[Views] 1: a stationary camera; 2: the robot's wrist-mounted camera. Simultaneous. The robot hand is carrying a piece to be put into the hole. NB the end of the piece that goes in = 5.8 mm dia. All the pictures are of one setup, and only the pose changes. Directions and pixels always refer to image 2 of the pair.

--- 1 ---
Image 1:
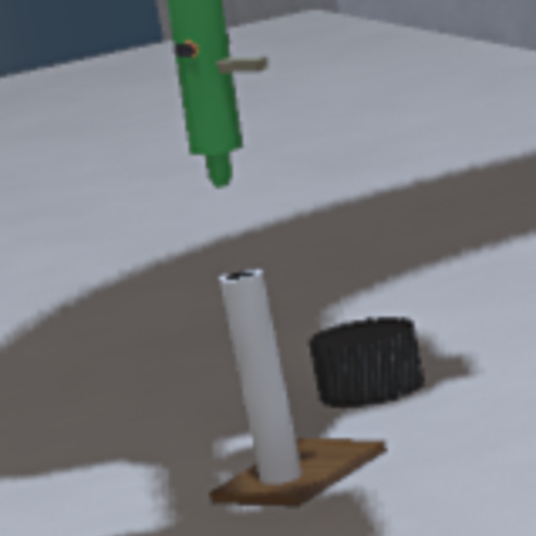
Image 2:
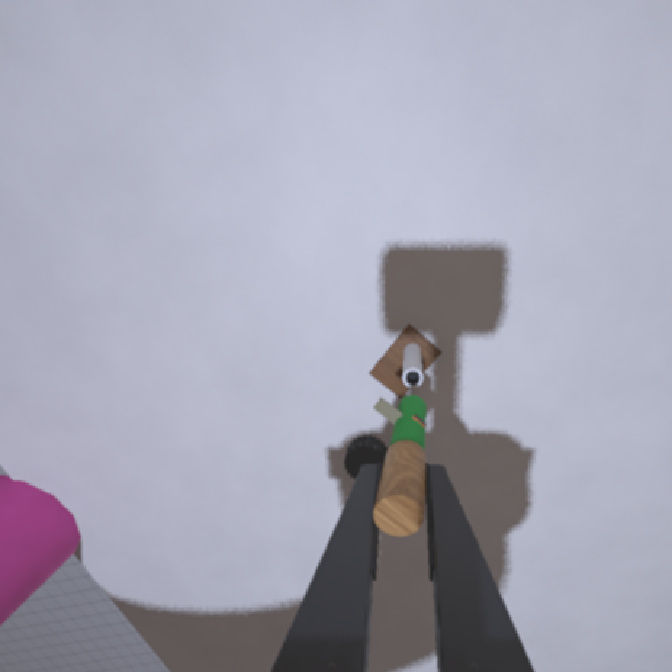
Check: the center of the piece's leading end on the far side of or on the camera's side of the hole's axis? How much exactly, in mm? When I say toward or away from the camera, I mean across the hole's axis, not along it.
far side, 4.2 mm
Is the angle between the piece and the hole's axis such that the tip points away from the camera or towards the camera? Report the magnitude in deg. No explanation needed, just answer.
0°
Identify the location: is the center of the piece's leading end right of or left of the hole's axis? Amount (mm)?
right, 0.1 mm
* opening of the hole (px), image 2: (412, 378)
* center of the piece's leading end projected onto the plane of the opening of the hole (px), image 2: (413, 386)

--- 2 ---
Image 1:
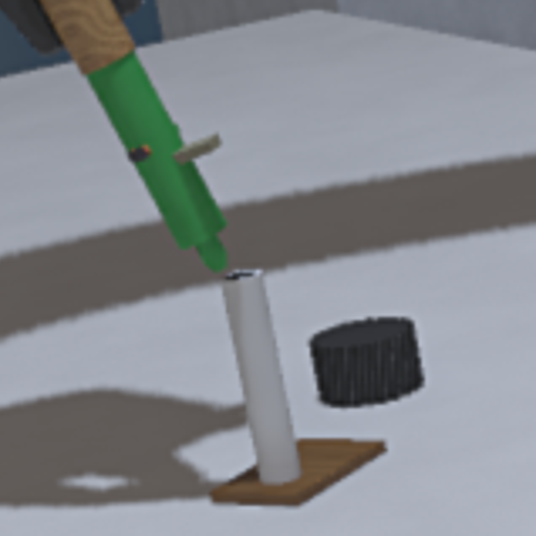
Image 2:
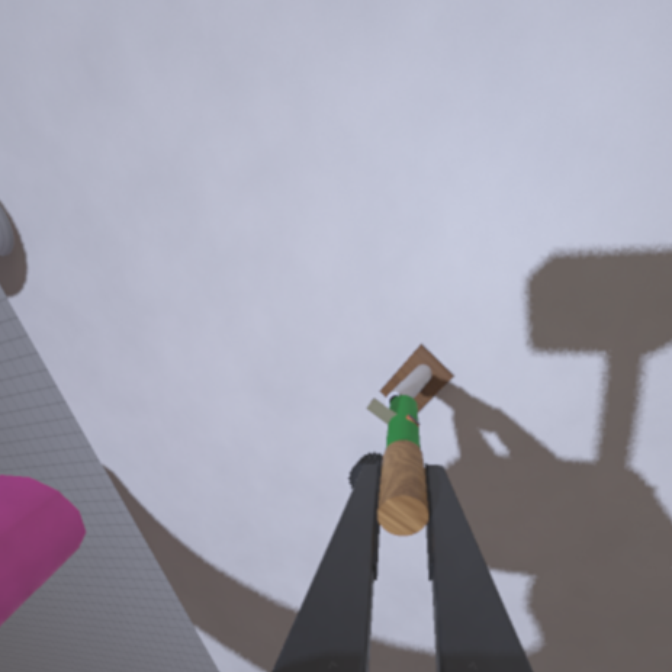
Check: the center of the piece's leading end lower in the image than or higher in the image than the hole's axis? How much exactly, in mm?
higher, 2.1 mm
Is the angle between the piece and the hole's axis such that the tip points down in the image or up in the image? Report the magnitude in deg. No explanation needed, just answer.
up, 1°
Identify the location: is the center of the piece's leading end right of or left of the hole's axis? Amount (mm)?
right, 4.1 mm
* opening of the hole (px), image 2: (396, 402)
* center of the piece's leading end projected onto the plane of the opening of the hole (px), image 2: (405, 398)
